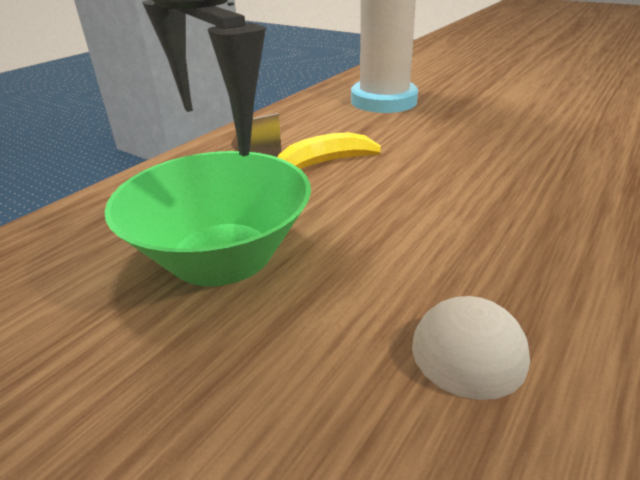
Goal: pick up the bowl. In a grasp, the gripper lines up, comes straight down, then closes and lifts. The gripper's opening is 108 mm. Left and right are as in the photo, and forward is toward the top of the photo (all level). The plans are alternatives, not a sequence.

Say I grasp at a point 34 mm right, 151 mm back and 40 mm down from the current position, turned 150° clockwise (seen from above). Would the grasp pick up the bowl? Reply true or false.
false

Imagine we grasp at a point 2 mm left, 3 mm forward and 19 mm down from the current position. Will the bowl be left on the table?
Yes

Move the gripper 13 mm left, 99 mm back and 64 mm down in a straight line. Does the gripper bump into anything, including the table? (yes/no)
yes
